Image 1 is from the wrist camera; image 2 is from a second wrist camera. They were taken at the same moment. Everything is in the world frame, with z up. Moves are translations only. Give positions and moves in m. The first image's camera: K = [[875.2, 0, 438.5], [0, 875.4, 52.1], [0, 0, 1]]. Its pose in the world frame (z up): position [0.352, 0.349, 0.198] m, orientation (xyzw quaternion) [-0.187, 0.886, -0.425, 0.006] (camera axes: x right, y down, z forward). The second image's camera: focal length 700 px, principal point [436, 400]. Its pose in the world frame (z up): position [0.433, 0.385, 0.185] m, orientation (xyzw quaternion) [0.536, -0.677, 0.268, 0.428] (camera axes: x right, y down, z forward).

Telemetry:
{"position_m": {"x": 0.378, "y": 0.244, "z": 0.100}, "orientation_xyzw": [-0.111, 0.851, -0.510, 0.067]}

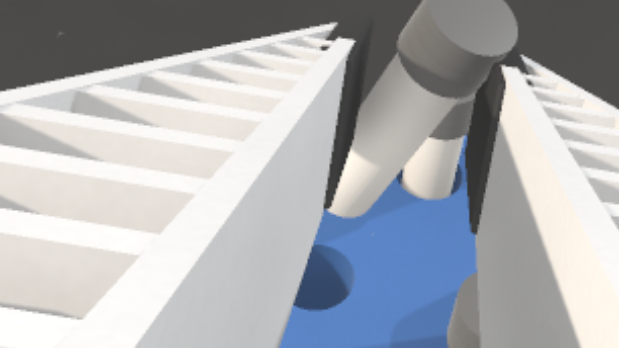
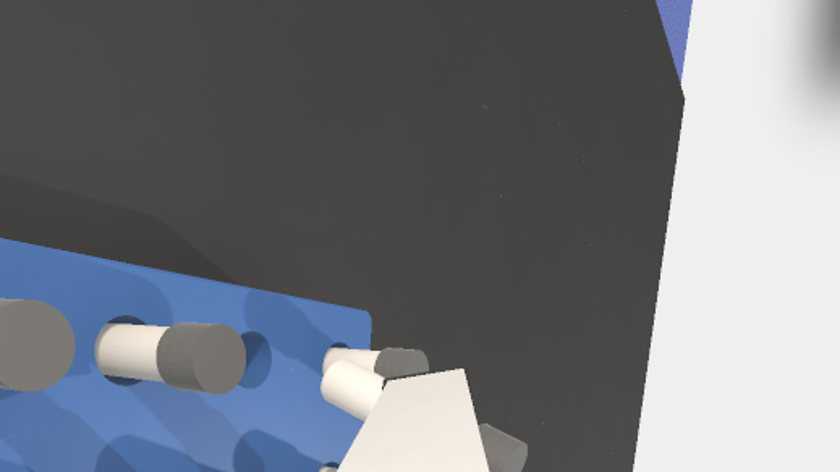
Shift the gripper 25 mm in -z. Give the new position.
{"x": 0.378, "y": 0.244, "z": 0.075}
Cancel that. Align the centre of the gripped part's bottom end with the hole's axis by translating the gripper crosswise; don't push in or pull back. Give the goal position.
{"x": 0.381, "y": 0.245, "z": 0.100}
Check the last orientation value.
[-0.111, 0.851, -0.510, 0.067]
